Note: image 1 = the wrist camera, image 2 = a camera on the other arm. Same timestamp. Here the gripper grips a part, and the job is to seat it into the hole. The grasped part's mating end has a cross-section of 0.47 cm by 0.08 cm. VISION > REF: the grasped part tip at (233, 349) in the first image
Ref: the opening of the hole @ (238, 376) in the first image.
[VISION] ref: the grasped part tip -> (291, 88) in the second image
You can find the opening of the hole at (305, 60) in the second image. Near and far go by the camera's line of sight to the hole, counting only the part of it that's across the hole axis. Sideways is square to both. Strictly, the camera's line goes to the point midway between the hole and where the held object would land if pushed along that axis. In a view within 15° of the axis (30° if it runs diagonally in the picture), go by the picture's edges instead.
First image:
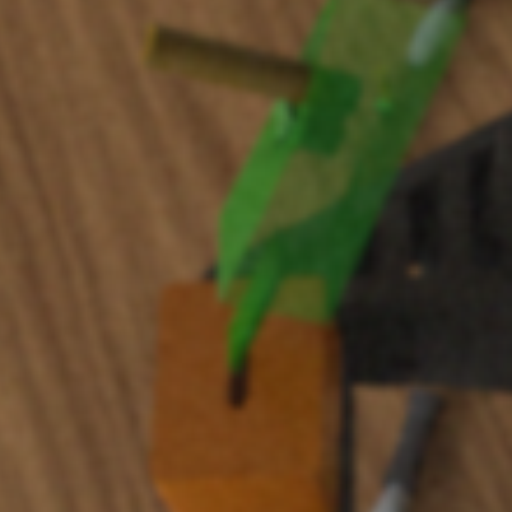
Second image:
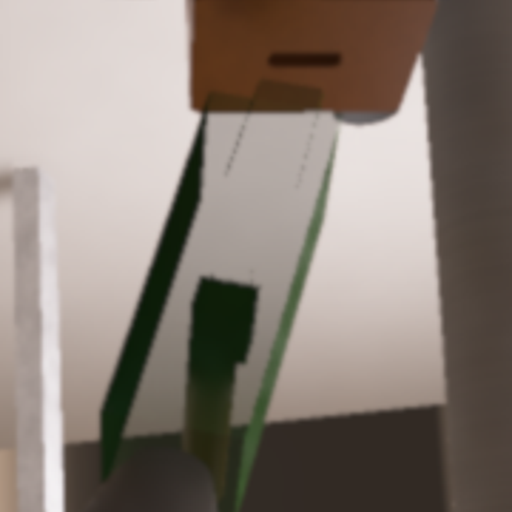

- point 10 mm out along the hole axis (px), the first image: (214, 320)
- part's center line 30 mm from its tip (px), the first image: (370, 67)
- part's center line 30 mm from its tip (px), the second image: (205, 357)
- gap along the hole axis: 2 mm
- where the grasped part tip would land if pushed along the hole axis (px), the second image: (289, 60)
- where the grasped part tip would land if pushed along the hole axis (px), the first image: (239, 362)
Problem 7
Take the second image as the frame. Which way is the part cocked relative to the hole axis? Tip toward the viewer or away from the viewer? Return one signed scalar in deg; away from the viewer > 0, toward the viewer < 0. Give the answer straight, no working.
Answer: +29
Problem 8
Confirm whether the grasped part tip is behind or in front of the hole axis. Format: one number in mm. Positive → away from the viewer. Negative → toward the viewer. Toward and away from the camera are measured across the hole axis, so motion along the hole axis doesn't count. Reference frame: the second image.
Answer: 0
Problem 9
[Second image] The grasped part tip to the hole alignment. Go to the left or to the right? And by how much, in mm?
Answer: right, 1 mm
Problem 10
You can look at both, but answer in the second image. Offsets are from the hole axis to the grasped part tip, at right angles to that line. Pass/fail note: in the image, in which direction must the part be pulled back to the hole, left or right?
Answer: Right
